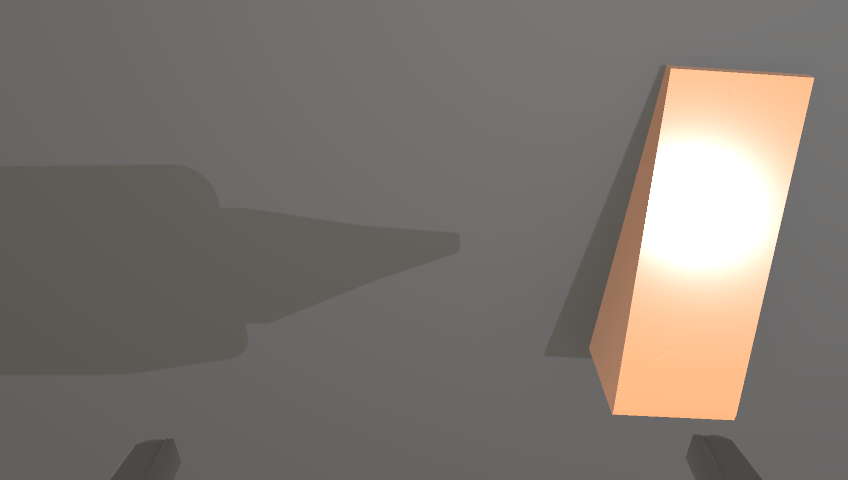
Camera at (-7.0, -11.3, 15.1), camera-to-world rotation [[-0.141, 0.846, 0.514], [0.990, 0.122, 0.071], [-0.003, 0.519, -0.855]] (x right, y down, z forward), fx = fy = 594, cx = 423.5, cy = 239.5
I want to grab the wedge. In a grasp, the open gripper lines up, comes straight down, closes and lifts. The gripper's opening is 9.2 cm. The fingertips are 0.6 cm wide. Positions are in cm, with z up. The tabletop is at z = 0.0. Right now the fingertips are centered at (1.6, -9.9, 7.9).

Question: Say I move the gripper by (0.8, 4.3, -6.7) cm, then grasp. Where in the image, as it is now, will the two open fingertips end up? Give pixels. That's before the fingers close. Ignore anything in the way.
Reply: (414, 292) and (734, 289)

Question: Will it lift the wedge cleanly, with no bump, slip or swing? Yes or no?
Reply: No
